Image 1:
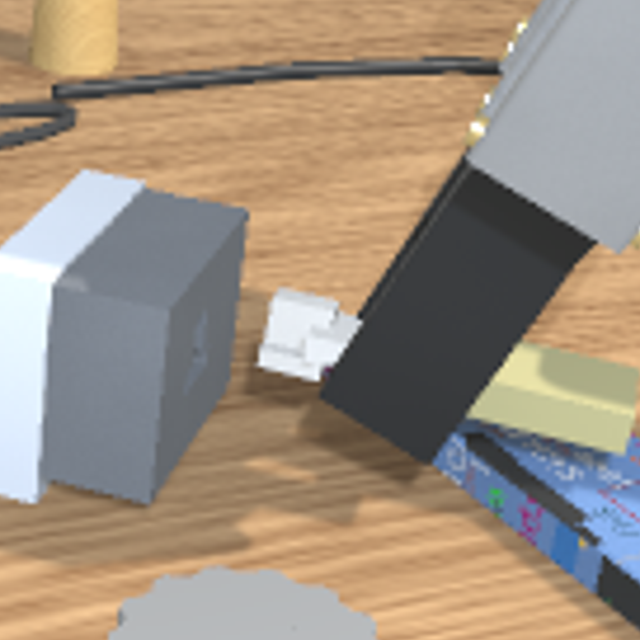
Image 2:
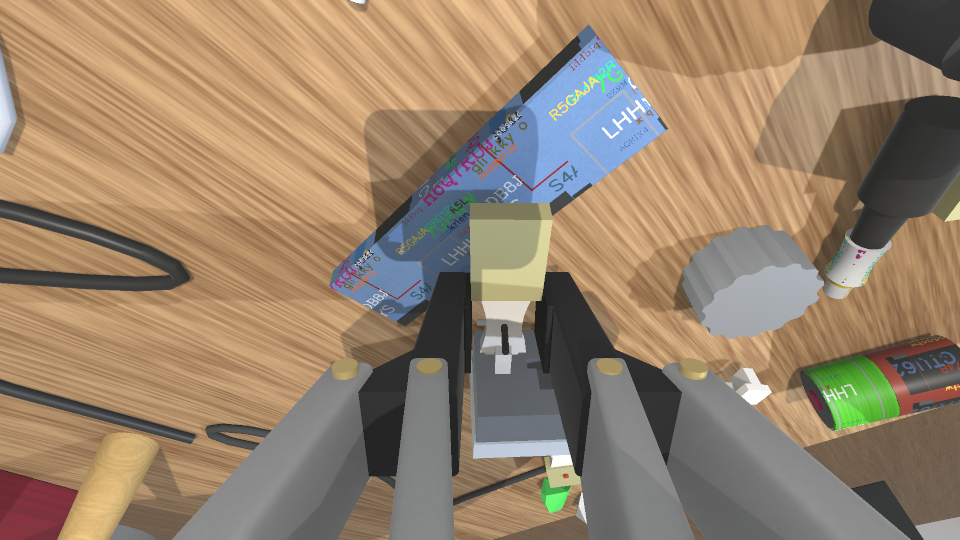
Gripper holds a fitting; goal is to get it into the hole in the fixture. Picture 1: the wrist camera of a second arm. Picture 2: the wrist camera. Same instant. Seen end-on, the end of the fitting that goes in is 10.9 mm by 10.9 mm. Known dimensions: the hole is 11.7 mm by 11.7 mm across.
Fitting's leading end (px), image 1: [270, 322]
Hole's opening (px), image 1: [198, 347]
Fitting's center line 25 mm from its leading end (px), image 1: [423, 360]
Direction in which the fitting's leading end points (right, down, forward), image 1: [-0.94, -0.24, 0.23]
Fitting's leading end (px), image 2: [501, 360]
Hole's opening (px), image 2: [545, 373]
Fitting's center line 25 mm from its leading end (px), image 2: [504, 306]
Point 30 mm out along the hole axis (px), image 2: [560, 315]
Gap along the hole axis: 7.4 mm
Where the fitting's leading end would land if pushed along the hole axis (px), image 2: [500, 372]
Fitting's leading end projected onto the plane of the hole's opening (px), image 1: [225, 313]
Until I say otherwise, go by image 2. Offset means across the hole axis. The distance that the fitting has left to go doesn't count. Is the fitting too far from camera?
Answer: No
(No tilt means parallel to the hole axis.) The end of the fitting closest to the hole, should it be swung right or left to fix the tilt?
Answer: It should be swung left.
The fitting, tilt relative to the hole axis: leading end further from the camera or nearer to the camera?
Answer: Nearer
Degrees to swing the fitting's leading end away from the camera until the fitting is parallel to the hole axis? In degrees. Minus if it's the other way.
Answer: 1.7
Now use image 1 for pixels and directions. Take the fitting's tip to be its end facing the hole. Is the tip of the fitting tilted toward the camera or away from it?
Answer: toward
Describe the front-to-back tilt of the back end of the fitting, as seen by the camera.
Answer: Leaning away from the camera
